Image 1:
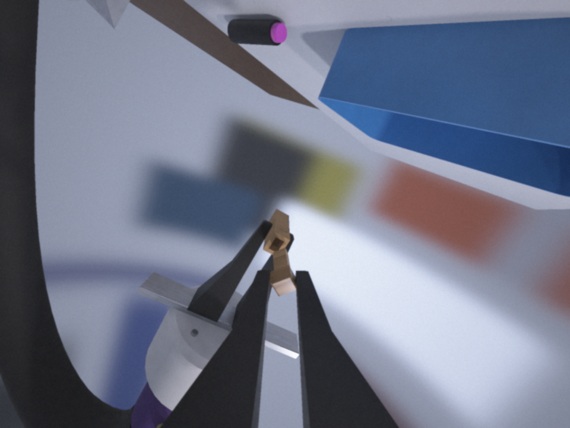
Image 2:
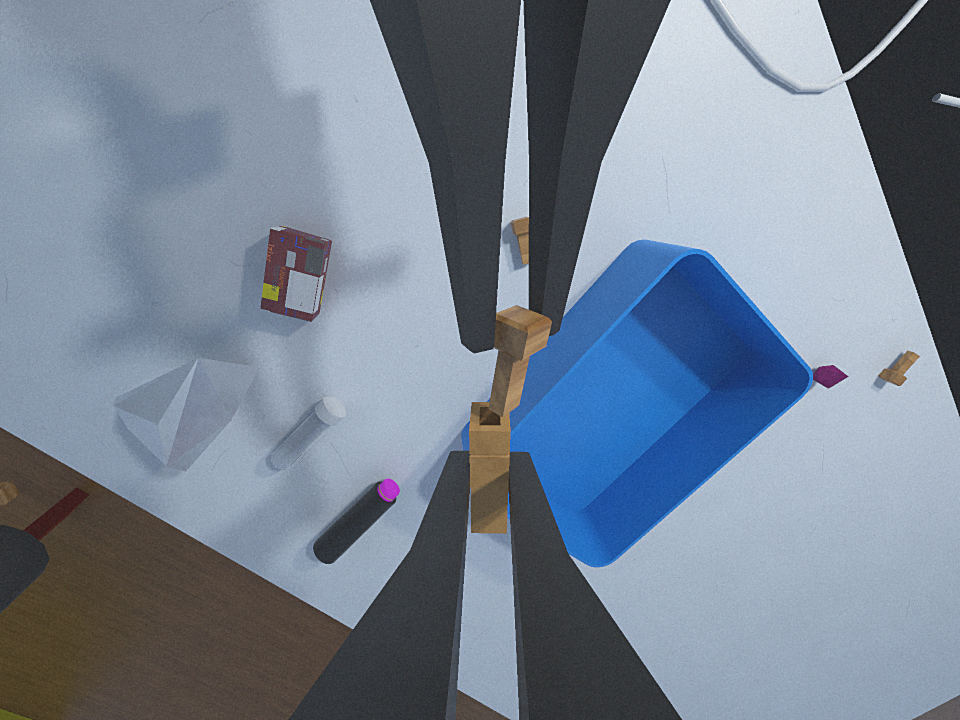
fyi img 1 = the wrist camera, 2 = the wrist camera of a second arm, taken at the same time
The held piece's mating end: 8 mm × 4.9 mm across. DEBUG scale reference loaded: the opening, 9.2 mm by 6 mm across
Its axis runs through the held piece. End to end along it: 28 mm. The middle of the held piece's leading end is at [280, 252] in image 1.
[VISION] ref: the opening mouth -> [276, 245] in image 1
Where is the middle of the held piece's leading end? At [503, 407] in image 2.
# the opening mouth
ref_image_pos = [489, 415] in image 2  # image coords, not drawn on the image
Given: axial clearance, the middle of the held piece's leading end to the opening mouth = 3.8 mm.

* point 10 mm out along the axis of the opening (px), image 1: [275, 253]
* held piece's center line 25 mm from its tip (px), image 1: [284, 282]
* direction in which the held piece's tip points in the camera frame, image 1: [-0.09, -0.47, 0.88]
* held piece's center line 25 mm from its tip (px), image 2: [519, 326]
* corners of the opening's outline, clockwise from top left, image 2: [479, 406], [500, 407], [500, 425], [478, 425]
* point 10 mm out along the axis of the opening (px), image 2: [490, 385]
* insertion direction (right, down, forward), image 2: [0.00, 0.89, 0.45]
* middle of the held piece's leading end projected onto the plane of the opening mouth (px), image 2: [503, 418]
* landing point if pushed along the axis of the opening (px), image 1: [280, 249]

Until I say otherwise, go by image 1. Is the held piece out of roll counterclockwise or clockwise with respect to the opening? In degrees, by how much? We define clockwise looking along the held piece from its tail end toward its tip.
clockwise, 37 degrees

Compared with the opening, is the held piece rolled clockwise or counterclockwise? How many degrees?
clockwise, 37 degrees

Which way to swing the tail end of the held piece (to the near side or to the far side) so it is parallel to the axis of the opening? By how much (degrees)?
near side, 6 degrees

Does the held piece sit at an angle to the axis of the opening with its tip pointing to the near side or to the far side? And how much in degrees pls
near side, 6 degrees

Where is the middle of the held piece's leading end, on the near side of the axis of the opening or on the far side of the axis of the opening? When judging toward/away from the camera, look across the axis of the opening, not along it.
far side

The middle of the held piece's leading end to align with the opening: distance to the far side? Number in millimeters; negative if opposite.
-3

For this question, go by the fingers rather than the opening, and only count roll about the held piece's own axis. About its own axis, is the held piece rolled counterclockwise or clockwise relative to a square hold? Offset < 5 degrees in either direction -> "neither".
counterclockwise

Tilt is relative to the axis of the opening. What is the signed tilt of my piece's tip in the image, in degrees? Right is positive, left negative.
-6°

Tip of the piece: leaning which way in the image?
Left

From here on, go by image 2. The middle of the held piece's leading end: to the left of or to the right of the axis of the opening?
right

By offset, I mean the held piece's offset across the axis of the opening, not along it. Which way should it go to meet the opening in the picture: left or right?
Left

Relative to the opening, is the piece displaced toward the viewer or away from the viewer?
Toward the viewer

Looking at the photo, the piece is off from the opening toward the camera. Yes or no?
Yes
